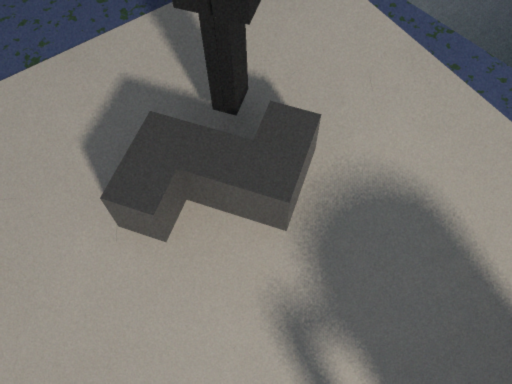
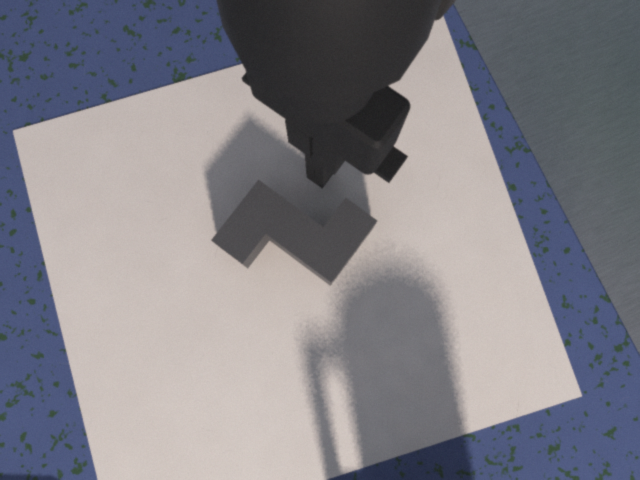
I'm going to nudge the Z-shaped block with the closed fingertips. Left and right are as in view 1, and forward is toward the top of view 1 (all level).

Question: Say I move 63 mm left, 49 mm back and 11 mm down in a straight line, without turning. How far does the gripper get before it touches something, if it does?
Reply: About 33 mm
